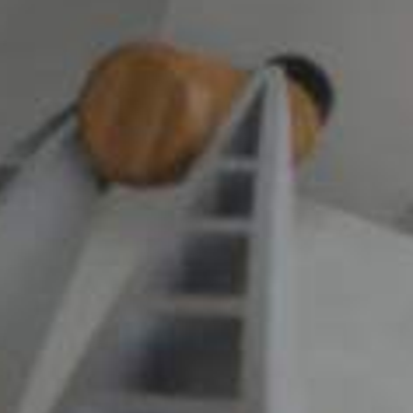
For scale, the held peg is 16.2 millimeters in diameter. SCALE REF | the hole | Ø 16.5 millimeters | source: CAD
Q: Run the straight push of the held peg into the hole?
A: No. Swing the held peg's tail end 17.9 deg toward the bottom of the picture, pivoting on its tip. Shift the held peg 1.1 mm toward the top of the picture. Then push it straight in.
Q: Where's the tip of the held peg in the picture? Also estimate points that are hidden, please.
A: (274, 125)
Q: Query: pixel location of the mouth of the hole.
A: (291, 97)
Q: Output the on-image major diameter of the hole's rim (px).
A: 87
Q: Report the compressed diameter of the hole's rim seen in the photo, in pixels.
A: 82
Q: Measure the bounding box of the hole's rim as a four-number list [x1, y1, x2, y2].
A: [249, 54, 334, 139]
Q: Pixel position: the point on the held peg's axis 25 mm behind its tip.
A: (231, 122)
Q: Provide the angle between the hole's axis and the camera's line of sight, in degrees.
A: 19.4
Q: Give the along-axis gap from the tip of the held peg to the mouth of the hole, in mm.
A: 14.9
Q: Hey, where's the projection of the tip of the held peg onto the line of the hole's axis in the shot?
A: (273, 119)
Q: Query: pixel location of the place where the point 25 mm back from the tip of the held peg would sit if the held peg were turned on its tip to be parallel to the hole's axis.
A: (236, 175)
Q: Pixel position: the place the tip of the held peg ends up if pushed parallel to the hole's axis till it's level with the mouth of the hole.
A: (292, 102)
